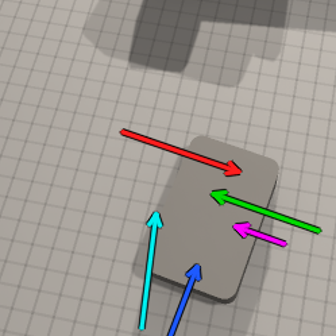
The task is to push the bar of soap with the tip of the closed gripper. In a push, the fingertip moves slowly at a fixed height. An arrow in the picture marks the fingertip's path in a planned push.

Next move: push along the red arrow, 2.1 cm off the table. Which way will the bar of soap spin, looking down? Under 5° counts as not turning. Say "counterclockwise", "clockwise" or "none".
clockwise
